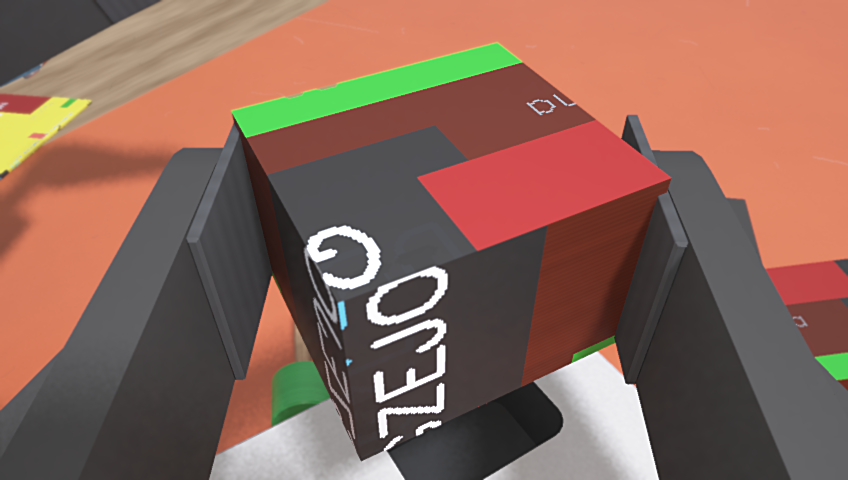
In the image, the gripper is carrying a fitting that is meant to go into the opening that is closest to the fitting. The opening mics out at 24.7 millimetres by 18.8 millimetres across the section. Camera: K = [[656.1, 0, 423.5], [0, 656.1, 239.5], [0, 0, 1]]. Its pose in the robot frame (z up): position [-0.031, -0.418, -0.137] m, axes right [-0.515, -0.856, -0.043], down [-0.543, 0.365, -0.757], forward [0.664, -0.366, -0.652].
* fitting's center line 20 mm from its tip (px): [435, 272]
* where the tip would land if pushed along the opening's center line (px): [436, 422]
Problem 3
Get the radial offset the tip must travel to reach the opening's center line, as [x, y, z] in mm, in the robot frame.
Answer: [-1.5, -3.9, 0.0]
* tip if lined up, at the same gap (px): [465, 370]
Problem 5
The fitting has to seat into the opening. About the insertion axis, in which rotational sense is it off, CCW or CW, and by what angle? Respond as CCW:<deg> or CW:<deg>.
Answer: CW:4
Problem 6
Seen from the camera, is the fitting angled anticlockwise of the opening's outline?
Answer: No
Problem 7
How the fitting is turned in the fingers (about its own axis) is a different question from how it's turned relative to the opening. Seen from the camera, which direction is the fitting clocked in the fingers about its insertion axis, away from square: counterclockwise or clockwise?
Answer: counterclockwise
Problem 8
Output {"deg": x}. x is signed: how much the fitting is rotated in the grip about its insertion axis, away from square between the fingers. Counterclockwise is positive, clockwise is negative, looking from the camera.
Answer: {"deg": 28}
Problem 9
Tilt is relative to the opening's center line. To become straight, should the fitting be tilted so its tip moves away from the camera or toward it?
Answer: It should be tilted so its tip moves toward the camera.
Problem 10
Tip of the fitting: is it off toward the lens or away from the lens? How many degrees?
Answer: Away from the lens, 3°
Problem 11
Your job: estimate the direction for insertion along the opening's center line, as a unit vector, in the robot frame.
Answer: [0.00, 0.00, -1.00]
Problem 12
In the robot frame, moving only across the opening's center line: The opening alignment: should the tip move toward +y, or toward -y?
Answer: -y
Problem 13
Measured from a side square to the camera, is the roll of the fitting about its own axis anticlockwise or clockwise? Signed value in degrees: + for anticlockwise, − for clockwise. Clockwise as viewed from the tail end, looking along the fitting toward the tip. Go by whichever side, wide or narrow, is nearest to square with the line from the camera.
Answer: 28
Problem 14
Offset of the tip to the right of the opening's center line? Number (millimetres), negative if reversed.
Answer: -4
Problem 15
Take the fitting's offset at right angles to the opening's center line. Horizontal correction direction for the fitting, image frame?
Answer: right
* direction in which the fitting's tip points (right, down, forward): [0.01, 0.73, 0.69]
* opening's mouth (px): [465, 417]
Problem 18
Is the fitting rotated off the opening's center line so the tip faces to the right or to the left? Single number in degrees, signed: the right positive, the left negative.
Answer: -2
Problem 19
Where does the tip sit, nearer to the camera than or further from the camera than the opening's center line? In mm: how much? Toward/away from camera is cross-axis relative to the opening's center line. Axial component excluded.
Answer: nearer, 1 mm
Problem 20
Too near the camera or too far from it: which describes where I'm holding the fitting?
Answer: Too near the camera.
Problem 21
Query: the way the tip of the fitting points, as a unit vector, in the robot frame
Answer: [0.06, 0.01, -1.00]
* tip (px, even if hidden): [434, 375]
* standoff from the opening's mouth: 11 mm
